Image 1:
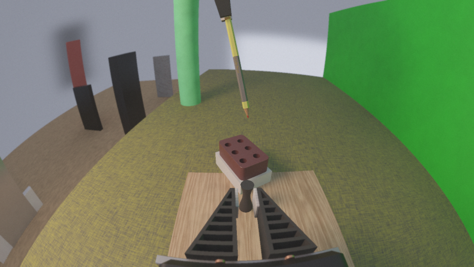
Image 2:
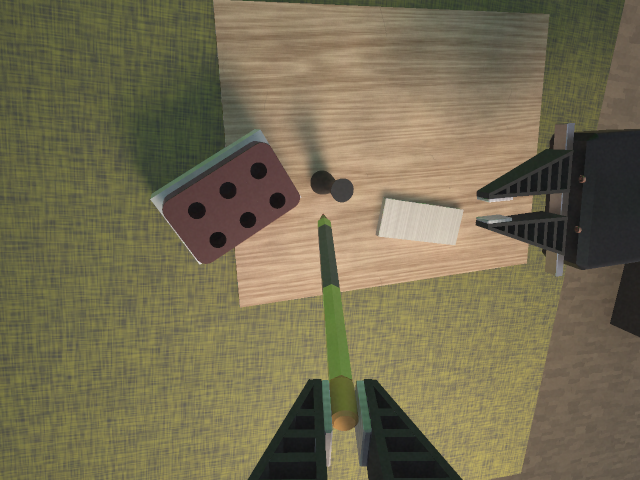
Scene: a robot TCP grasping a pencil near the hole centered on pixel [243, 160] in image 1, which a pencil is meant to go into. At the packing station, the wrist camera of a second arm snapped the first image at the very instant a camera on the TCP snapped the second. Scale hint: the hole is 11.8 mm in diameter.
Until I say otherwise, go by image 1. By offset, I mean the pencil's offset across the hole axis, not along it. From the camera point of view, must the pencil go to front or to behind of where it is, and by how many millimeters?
To behind, 9.1 mm
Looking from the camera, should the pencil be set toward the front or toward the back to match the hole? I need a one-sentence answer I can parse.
It should be set toward the back.
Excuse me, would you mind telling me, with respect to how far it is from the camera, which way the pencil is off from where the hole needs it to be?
Too near the camera
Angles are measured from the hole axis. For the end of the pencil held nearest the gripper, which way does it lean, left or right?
left
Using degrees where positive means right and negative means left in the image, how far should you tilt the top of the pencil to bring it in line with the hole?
13°
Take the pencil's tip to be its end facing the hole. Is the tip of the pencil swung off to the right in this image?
Yes.
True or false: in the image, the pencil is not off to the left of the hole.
True
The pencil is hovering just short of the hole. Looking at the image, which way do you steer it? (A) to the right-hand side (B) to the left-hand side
B
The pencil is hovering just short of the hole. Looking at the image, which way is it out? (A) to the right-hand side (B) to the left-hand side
A
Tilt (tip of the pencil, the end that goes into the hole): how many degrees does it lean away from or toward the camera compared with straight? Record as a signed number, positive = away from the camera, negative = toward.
-15°
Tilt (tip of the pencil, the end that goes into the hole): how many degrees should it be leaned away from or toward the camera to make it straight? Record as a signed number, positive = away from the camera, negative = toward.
15°
